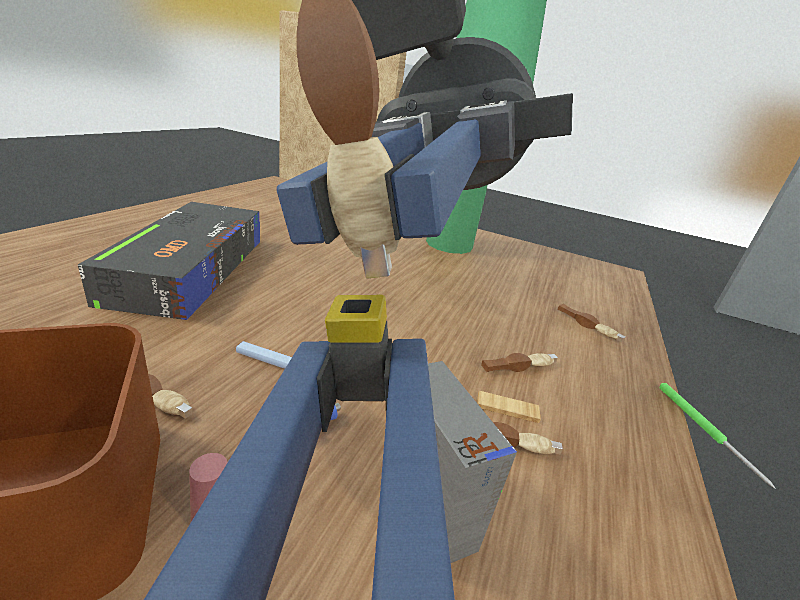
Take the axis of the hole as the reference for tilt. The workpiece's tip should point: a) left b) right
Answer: a

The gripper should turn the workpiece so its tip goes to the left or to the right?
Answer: So the tip goes to the left.

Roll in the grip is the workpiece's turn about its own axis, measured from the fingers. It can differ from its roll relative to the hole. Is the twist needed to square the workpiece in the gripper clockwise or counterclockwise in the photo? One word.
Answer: clockwise

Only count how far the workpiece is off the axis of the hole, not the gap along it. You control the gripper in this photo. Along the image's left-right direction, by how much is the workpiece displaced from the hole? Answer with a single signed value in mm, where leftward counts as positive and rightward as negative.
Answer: -6 mm

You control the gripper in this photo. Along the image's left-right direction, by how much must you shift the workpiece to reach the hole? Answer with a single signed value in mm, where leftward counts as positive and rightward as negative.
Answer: +6 mm

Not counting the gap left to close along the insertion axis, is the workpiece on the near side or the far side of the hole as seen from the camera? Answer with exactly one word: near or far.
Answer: far

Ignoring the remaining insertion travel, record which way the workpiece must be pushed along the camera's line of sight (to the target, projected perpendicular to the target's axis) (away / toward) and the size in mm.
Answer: Toward, 2 mm
